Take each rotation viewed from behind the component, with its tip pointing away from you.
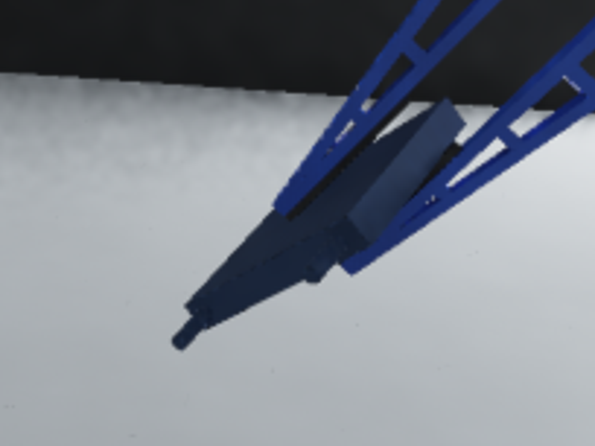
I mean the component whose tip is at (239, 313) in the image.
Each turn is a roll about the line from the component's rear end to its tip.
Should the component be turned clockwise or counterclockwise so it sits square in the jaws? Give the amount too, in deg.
9° clockwise
